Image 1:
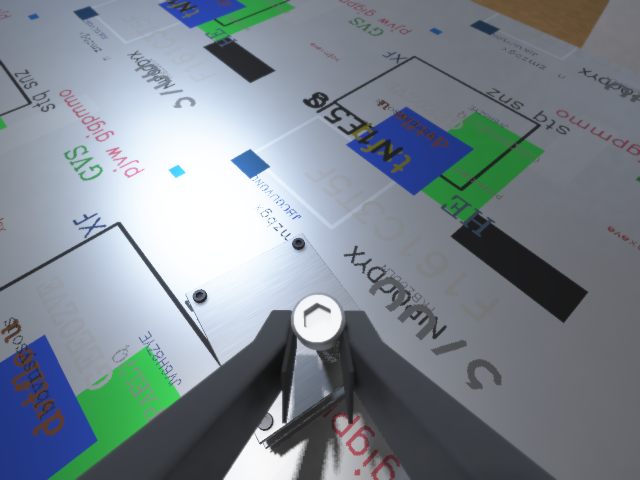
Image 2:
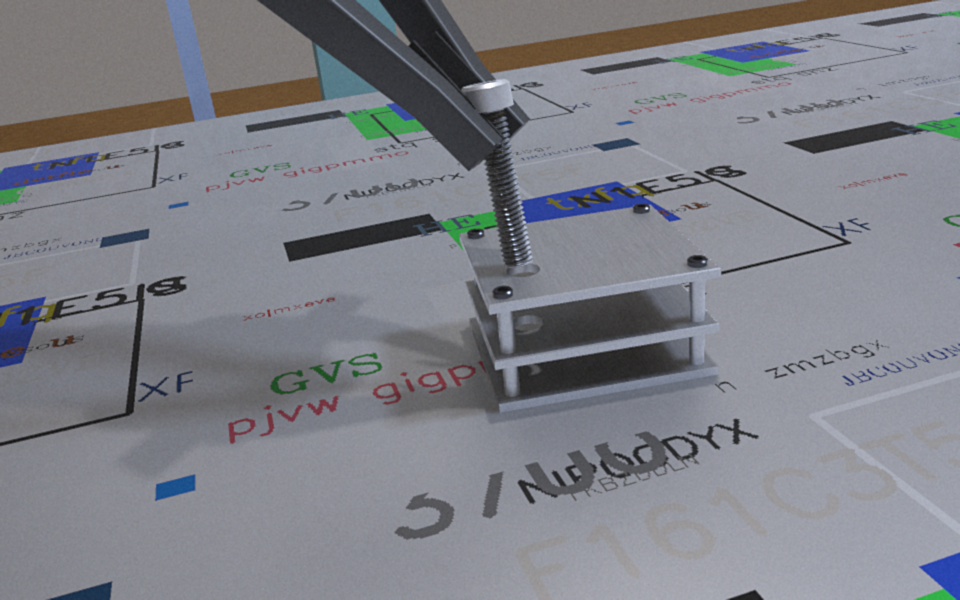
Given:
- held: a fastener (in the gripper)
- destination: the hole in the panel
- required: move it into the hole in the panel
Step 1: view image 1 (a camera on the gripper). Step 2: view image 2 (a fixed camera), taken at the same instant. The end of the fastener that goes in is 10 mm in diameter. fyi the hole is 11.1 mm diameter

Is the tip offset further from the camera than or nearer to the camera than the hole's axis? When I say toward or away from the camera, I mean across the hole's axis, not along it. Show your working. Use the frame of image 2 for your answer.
Image 2: tip at (518, 263), hole at (523, 270)
Image 1: tip at (329, 351), hole at (330, 348)
Let g be the gap along the axis, d the offset away from image 2's camera, and s the offset to the right in image 2
s ≈ -1.4 mm
In image 2 it looks 2.2 mm out along the axis: 0.92 g + 0.4 d = 2.2
In image 1 it looks -0.1 mm across the axis (right is positive): -0.87 d - 0.49 s = -0.1
Solving: g = 2.0 mm, d = 0.9 mm
=> further

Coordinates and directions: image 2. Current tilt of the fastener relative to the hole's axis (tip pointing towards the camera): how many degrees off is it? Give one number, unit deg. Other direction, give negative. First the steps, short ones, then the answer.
If it were straight, the fastener would be seen about 67° from end-on
It's seen about 75° from end-on
Its rear end leans 75 - 67 = 8° further from the camera, so its tip points nearer to the camera
=> 8

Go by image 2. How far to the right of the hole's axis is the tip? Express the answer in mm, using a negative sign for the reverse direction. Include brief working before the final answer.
Tip at (518, 263), hole at (523, 270)
Gap along the axis ≈ 2.0 mm
Pushed straight in, it lands at (518, 269)
Its miss has a component of 4.3 px to the left
Scale that way ≈ 3.05 px/mm
Offset = 4.3 / 3.05 = 1.4 mm
=> -1.4

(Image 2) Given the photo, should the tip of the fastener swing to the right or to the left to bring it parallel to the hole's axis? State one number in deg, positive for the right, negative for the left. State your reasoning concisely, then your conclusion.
Tip at (518, 263)
50 mm back along its center line: (489, 110)
If it were straight, that would be at (505, 112)
The difference has a component of 16.0 px to the left
At about 3.27 px/mm, that's 16.0 / 3.27 = 4.9 mm
Its rear end leans asin(4.9 / 50) = 6° that way, so its tip points to the right
=> -6
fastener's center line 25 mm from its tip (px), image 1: (325, 340)
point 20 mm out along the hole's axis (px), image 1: (331, 332)
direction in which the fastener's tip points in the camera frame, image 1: [0.08, 0.43, 0.90]
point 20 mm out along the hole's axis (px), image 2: (518, 212)
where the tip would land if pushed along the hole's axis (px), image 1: (329, 352)

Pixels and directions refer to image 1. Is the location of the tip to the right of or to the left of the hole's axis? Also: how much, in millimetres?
left, 0.1 mm
